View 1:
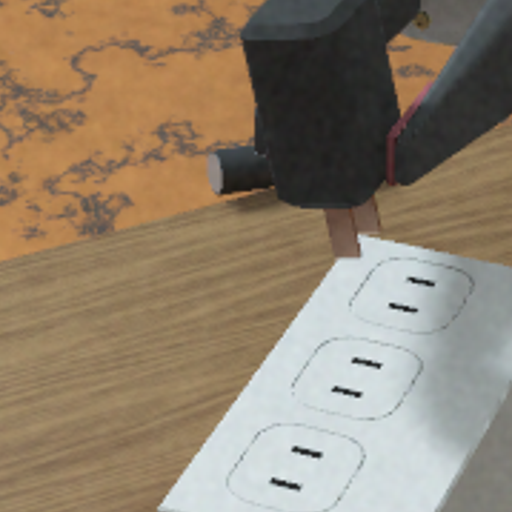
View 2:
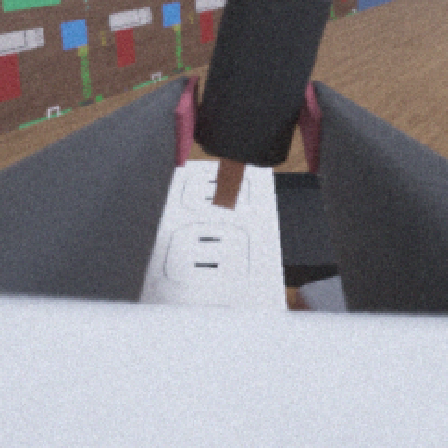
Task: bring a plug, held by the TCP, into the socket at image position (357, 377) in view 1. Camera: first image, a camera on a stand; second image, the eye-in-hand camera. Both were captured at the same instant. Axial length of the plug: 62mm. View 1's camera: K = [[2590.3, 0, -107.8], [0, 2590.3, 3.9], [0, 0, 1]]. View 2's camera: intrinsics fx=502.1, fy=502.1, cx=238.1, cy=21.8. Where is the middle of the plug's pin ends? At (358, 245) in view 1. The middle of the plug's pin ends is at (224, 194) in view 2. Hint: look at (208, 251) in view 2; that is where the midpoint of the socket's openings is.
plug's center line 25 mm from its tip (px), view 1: (337, 147)
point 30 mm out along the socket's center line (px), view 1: (357, 266)
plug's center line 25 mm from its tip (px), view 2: (246, 109)
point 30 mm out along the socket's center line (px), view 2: (210, 159)
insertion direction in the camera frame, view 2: [-0.03, 0.98, 0.17]
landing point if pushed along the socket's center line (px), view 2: (221, 283)
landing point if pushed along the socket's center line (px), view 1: (357, 341)
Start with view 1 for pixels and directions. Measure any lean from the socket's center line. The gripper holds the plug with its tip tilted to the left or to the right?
The tip is tilted to the right.
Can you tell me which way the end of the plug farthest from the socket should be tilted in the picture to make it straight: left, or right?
Right
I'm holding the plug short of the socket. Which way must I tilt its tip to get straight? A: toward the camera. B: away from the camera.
B
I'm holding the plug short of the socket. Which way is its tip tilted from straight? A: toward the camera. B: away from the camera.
A
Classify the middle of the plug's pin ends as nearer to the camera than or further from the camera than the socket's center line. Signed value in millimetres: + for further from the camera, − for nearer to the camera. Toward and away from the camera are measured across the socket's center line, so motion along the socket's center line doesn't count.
+14.6
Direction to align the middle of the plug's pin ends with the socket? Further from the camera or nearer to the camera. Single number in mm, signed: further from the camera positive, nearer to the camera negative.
-14.6
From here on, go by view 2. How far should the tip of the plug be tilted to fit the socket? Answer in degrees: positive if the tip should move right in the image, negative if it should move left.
+12°
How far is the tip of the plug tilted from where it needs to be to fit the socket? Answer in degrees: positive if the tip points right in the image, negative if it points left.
-12°
